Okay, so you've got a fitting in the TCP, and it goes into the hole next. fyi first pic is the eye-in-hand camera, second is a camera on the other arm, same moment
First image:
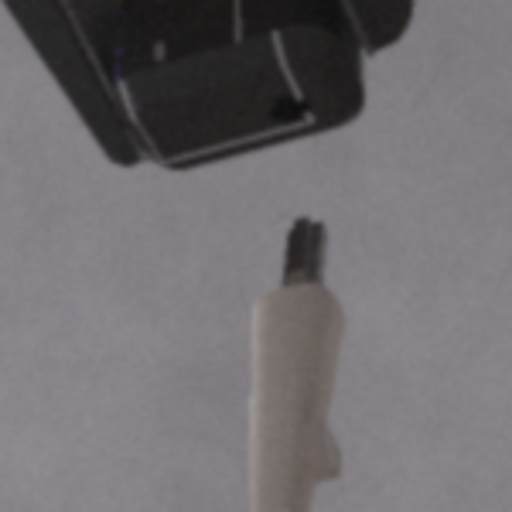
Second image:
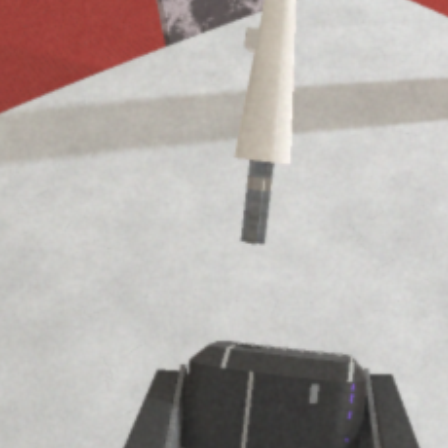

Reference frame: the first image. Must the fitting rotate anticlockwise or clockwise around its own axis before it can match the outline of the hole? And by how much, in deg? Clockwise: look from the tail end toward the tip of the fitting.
Can't tell exactly from this view: probably between 18° clockwise and 15° anticlockwise. I'd look again from closer, or from another side.
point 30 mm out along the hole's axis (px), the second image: (270, 141)
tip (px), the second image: (253, 242)
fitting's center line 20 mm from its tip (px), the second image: (268, 106)
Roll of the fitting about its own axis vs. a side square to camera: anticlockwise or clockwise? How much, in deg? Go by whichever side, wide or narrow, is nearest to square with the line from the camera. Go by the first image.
Hard to tell from this view: somewhere between 6° anticlockwise and 39° anticlockwise. I'd look again from closer, or from another side.
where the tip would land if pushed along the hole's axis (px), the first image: (303, 116)
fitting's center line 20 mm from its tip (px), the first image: (293, 378)
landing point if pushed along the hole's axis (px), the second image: (241, 344)
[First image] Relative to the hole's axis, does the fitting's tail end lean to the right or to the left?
left
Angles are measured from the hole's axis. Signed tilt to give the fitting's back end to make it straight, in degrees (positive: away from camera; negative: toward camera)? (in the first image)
+10°
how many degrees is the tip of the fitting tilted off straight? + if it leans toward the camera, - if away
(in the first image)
-10°
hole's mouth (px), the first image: (289, 110)
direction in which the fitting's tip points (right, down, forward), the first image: [0.08, -0.72, 0.69]
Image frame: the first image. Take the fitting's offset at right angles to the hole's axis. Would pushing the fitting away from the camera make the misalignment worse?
Yes
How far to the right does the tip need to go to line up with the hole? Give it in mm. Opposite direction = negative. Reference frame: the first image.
-1.4
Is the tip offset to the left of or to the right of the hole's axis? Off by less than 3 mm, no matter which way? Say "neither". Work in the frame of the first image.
neither
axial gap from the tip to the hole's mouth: 15.1 mm
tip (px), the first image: (308, 230)
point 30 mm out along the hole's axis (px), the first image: (296, 351)
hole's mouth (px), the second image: (247, 346)
